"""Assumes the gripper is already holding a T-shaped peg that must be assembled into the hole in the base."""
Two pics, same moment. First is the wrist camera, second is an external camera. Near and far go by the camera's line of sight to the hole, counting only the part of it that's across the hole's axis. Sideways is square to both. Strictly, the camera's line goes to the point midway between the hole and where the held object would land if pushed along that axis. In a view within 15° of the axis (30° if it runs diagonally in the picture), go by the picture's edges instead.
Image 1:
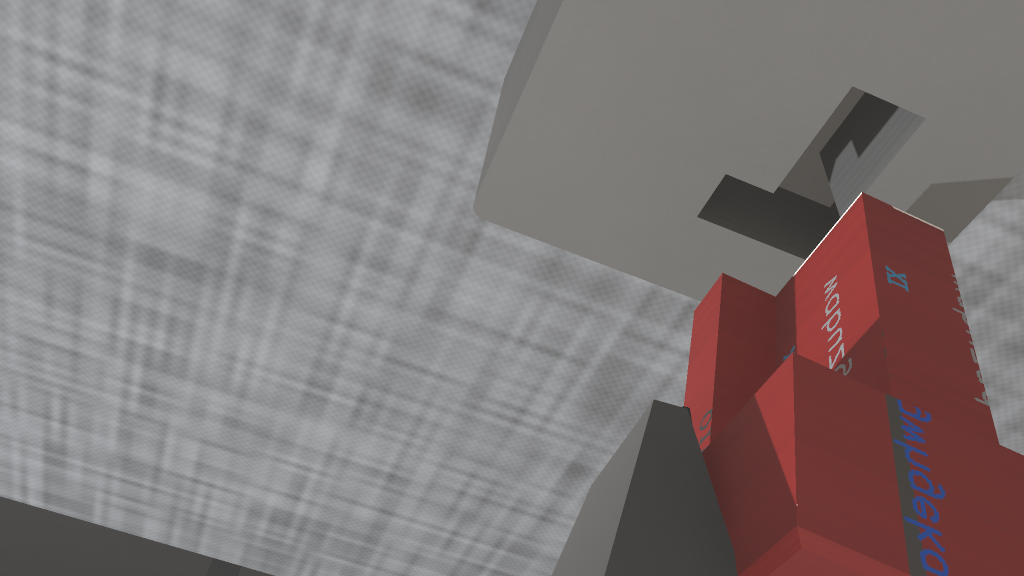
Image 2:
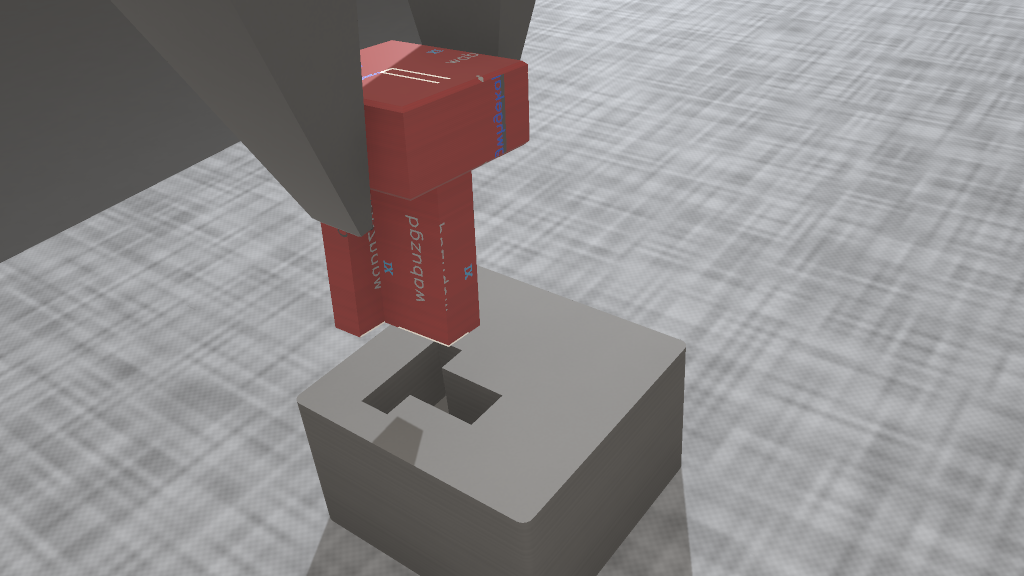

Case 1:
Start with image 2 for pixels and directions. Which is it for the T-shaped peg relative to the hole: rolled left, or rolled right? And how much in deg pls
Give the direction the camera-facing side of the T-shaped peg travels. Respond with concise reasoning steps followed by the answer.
Across its tip, its midline runs from (376,303) to (464,335)
Matched to the hole, that would run from (377,302) to (463,336)
So it's rolled about 1° right
Final answer: right, 1°
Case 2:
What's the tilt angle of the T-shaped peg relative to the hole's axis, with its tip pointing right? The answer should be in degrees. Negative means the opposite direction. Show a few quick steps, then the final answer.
Tip at (419,319)
50 mm back along its center line: (403,145)
If it were straight, that would be at (391,155)
The difference has a component of 13.7 px right
At about 4.08 px/mm, that's 13.7 / 4.08 = 3.4 mm
Its tail end leans asin(3.4 / 50) = 4° that way, so its tip points left
Final answer: -4
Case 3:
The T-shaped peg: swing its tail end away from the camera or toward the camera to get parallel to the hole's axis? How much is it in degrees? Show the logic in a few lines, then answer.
If it were straight, the T-shaped peg would be seen about 54° from end-on
It's seen about 60° from end-on
Its tail end leans 60 - 54 = 6° away from the camera, so its tip points toward the camera
Final answer: toward, 6°
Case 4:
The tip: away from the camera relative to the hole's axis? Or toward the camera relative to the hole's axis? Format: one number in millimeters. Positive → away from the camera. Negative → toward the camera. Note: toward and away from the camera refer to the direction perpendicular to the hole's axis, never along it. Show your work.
Image 2: tip at (419,319), hole at (442,388)
Image 1: tip at (836,285), hole at (828,180)
Let g be the gap along the axis, d the offset away from image 2's camera, and s the offset to the right in image 2
s ≈ -3.2 mm
In image 2 it looks 19.9 mm out along the axis: 0.76 g + 0.65 d + 0.01 s = 19.9
In image 1 it looks -3.6 mm across the axis (right is positive): -1.0 d + 0.02 s = -3.6
Solving: g = 23.2 mm, d = 3.5 mm
Final answer: 3.5
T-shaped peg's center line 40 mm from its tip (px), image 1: (854,492)
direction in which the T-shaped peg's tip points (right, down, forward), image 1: [0.23, -0.62, 0.75]
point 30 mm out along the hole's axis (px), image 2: (428,304)
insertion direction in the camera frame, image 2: [0.08, 0.82, 0.57]
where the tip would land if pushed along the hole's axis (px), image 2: (430,382)
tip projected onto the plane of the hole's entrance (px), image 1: (812,200)
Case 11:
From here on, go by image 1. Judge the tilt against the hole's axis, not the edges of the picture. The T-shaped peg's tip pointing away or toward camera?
away
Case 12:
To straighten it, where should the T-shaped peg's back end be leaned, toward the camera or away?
It should be leaned away from the camera.
